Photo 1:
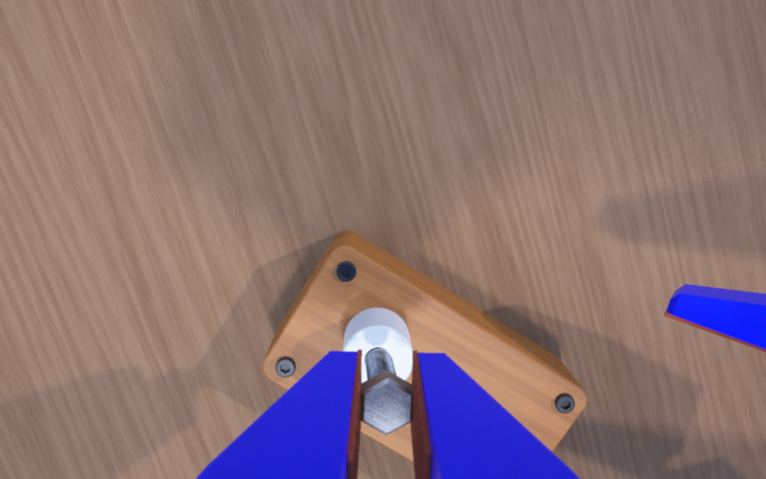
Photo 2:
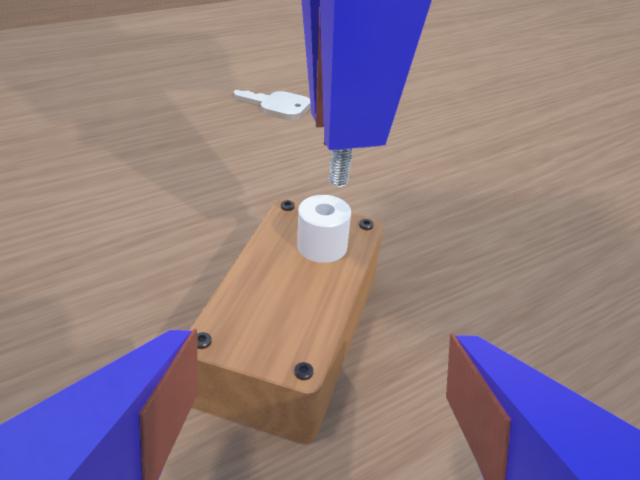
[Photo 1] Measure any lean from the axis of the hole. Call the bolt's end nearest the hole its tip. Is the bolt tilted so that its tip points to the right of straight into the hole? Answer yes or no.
no
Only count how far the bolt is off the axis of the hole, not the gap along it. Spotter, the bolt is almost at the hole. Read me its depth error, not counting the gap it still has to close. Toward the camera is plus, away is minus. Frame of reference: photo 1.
+3.5 mm
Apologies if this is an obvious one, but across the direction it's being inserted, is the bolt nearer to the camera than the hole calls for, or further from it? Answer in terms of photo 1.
nearer
